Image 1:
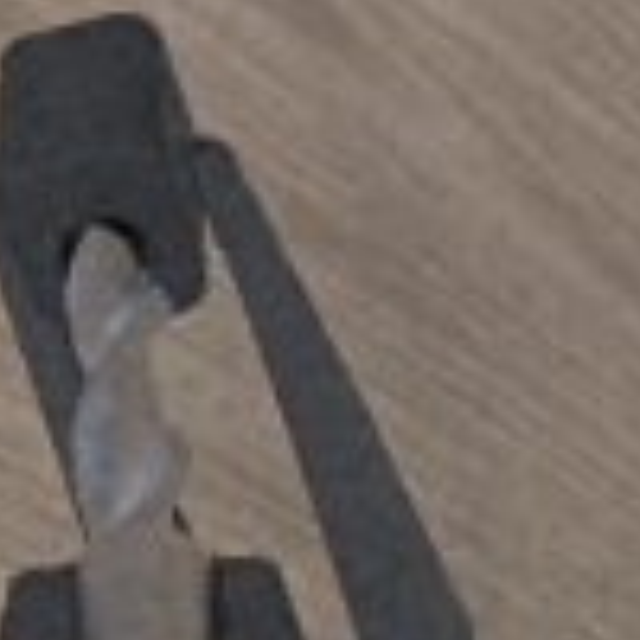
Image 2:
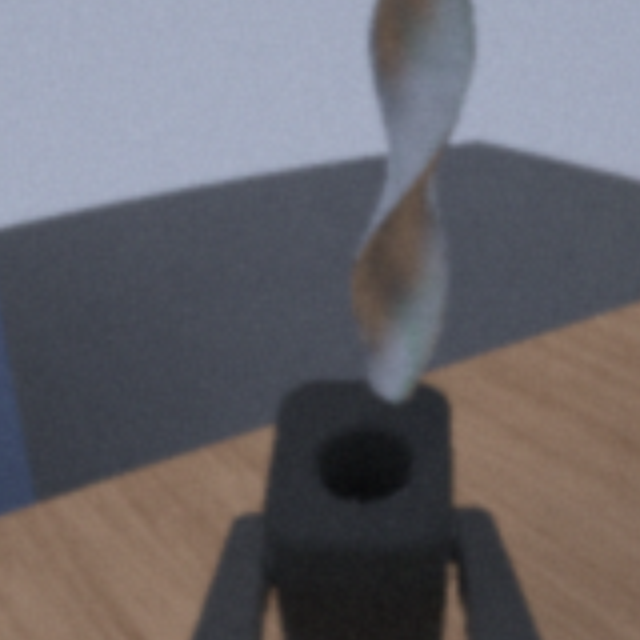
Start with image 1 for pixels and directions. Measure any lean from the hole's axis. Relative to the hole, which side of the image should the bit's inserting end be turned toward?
Right

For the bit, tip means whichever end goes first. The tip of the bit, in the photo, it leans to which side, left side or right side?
left

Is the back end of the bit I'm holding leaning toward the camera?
Yes.

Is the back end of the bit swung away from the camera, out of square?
No

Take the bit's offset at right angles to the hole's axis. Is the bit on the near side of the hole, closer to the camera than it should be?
Yes

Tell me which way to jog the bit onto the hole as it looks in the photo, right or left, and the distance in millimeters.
Left, 0.8 millimeters
